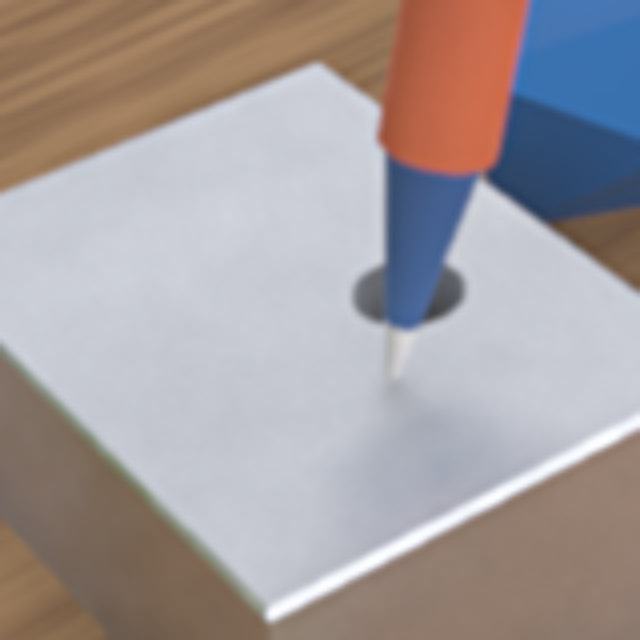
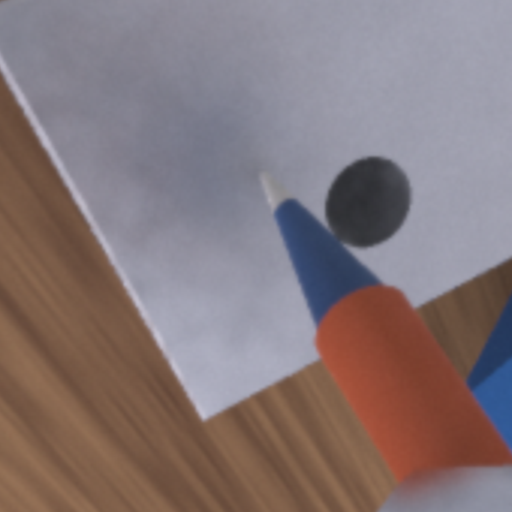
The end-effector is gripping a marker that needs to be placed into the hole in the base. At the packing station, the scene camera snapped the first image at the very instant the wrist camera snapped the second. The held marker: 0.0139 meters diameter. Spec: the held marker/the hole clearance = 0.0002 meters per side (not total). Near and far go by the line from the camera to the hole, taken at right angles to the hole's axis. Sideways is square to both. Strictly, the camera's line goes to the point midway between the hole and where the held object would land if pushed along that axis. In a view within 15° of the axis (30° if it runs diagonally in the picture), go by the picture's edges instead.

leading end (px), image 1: (391,378)
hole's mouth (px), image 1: (408,292)
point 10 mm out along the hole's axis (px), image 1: (402,225)
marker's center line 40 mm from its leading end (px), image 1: (451,70)
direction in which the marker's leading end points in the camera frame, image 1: [-0.19, 0.89, 0.42]
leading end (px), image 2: (264,175)
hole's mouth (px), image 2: (368,203)
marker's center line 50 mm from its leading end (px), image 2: (432,433)
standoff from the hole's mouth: 0 mm
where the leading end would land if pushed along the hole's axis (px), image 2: (263,174)
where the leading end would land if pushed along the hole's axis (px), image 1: (391,381)
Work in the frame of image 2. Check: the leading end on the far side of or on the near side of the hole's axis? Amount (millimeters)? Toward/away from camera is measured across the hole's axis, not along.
near side, 15 mm
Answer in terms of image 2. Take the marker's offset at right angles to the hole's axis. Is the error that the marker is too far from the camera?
No
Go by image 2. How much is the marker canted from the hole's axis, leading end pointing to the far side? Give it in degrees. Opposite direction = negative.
-15
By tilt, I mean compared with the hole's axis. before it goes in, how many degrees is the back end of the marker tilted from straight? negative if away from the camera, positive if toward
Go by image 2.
-15°
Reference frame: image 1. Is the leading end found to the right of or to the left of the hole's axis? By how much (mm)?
left, 3 mm
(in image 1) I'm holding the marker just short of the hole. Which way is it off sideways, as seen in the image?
Left.
